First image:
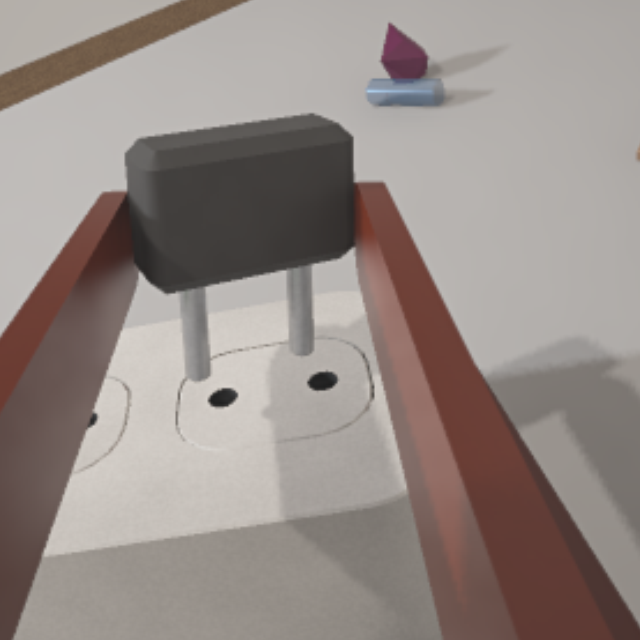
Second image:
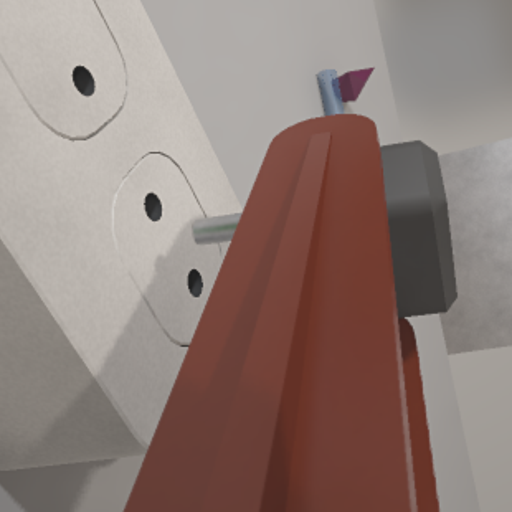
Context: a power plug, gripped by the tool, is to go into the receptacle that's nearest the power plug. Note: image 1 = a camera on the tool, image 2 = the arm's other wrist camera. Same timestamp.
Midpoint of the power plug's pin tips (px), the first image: (251, 364)
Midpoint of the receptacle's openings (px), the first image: (272, 389)
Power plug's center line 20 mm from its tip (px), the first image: (245, 254)
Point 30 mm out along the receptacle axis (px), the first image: (239, 249)
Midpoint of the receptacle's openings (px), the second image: (174, 246)
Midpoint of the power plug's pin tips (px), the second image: (214, 261)
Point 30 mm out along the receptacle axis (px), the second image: (313, 214)
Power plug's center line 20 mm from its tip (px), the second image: (326, 246)
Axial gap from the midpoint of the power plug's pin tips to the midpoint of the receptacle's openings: 13.7 mm
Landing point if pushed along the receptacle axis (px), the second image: (149, 275)
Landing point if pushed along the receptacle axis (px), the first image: (267, 428)

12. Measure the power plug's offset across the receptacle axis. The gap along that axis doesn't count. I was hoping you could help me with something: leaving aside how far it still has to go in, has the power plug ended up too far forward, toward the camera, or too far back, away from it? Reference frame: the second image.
forward

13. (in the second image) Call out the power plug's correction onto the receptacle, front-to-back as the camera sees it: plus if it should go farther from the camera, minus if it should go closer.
+9.7 mm

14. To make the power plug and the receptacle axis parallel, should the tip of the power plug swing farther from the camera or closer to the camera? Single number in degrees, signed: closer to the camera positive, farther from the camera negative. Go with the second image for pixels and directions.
-10

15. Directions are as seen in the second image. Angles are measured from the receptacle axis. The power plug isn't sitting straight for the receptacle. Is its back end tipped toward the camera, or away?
Away

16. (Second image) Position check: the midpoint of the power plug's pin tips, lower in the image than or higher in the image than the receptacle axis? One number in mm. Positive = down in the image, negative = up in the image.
4.4

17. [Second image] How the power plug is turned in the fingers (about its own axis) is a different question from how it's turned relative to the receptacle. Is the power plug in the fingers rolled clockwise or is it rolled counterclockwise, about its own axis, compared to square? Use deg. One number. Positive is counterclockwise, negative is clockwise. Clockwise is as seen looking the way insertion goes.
24

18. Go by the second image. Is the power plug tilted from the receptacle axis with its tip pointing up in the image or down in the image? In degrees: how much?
4° up

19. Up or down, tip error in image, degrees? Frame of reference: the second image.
Up 4°

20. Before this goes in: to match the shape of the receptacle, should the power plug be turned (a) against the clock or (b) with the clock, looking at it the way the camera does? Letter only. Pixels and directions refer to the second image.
b
